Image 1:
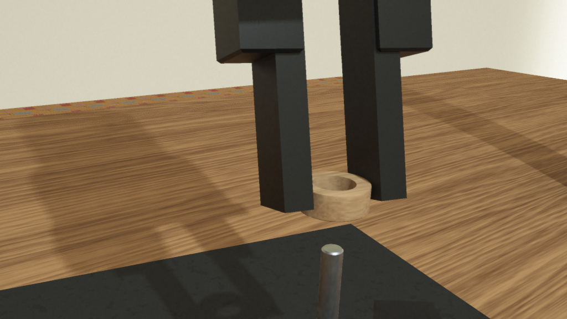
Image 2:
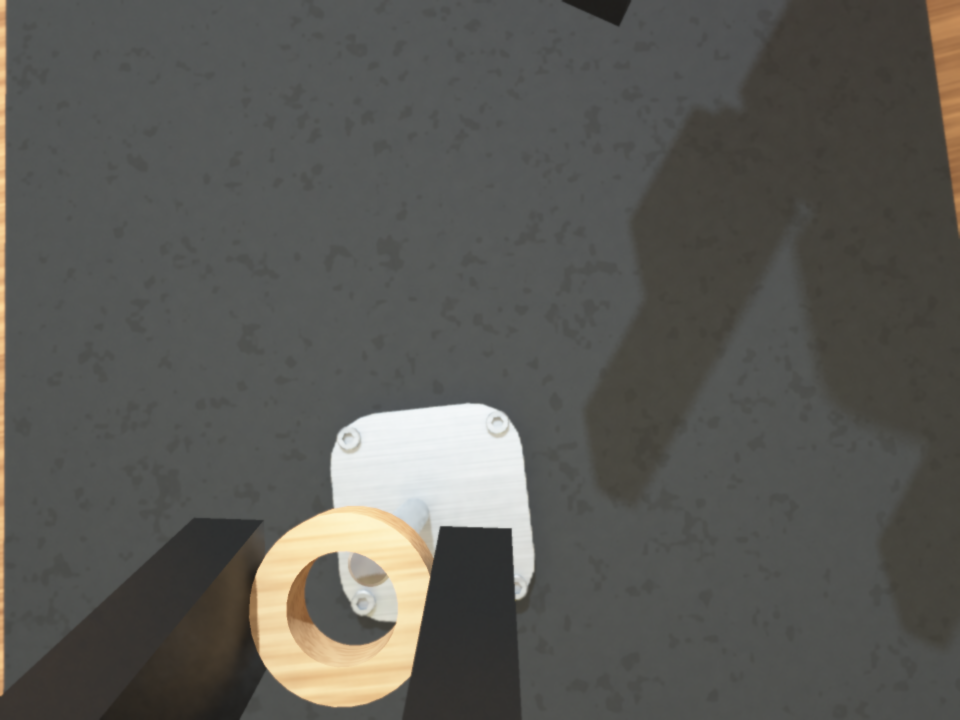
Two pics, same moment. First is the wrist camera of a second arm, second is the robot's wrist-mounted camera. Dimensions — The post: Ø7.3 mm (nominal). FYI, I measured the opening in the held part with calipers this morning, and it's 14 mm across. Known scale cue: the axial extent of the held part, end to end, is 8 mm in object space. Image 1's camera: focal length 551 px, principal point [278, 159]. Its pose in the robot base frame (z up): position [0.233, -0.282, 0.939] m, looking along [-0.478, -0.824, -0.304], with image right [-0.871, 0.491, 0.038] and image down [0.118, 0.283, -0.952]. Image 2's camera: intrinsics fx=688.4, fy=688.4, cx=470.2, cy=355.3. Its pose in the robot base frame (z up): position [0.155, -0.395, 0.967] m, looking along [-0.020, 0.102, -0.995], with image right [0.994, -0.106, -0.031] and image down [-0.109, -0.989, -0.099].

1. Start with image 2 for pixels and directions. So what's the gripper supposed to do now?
It's lined up and straight, so guide it straight on.
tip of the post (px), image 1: [332, 248]
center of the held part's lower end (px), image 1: [332, 207]
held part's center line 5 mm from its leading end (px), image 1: [333, 192]
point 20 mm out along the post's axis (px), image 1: [336, 191]
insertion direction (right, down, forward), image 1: [-0.04, 0.95, 0.30]
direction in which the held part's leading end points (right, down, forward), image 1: [-0.04, 0.95, 0.30]
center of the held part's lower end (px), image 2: [355, 592]
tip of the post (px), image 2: [370, 563]
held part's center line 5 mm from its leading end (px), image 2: [347, 601]
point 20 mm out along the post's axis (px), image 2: [342, 595]
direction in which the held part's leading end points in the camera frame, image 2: [0.03, 0.10, 0.99]
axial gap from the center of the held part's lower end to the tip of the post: 14.2 mm
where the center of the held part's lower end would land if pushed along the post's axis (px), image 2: [373, 570]
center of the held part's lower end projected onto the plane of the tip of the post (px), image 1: [329, 247]
